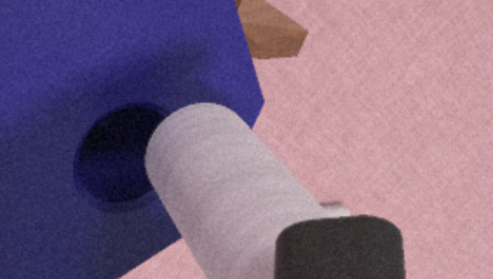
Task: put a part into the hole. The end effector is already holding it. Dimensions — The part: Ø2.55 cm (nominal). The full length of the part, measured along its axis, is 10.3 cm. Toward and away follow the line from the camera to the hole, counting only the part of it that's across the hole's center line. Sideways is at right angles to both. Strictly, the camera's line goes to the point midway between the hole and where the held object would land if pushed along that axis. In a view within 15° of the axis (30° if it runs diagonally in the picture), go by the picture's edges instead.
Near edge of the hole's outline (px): (98, 128)
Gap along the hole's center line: 20.4 mm
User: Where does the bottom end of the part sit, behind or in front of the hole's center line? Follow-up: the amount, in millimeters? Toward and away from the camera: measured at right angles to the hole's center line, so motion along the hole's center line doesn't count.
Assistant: In front, 1.3 mm
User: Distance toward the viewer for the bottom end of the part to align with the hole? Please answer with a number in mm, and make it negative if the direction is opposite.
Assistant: -1.3
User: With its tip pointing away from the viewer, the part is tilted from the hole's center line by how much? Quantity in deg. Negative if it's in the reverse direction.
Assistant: 8
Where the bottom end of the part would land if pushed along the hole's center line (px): (163, 121)
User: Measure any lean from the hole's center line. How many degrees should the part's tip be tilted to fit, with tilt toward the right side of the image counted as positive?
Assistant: -6°
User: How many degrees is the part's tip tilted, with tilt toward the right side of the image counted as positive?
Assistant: 6°
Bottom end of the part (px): (198, 154)
